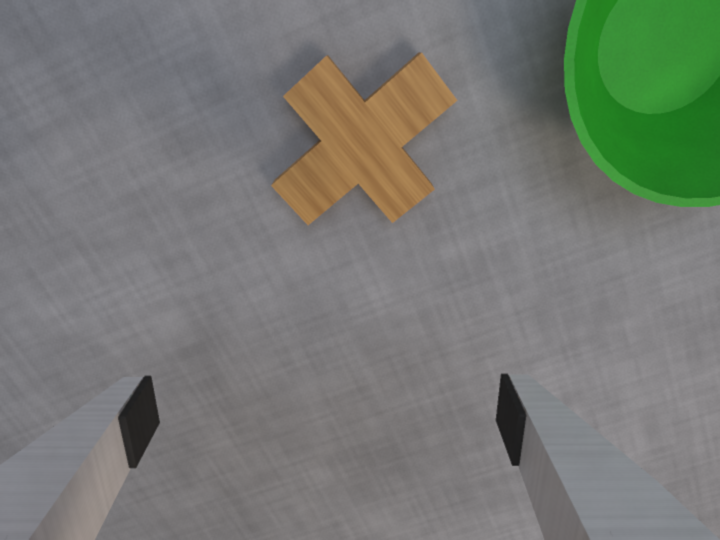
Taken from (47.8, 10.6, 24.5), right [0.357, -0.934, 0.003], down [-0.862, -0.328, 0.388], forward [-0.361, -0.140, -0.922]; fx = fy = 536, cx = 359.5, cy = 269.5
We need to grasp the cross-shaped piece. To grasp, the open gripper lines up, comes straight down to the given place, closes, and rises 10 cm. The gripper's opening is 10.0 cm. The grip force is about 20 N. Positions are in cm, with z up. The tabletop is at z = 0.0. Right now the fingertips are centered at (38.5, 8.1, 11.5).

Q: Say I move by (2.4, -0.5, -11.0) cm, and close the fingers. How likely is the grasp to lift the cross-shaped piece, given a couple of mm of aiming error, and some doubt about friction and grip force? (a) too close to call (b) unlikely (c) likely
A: b

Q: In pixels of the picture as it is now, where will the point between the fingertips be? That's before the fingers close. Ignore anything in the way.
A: (365, 218)

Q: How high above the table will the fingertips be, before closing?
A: 0.5 cm

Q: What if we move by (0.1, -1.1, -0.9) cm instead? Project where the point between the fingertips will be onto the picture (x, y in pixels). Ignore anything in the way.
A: (362, 387)

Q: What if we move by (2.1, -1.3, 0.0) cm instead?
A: (395, 353)

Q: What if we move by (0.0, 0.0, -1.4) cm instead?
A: (329, 370)

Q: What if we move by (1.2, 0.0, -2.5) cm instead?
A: (343, 322)
